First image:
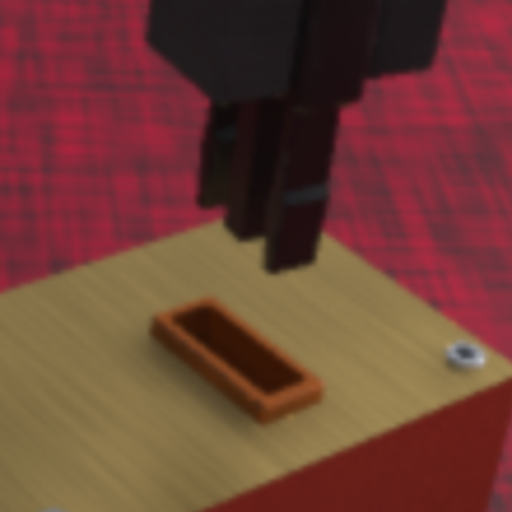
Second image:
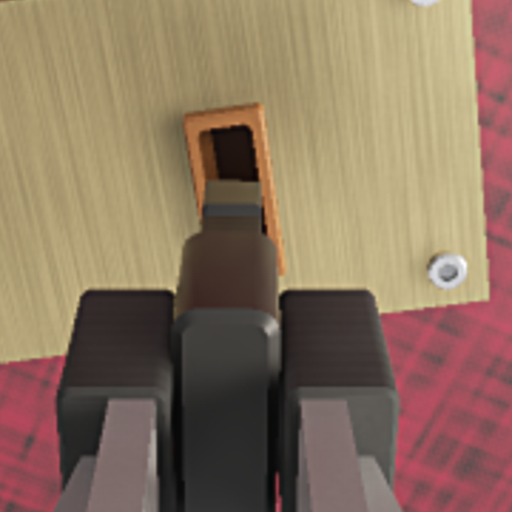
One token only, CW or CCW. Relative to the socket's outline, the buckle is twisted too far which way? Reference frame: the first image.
CW
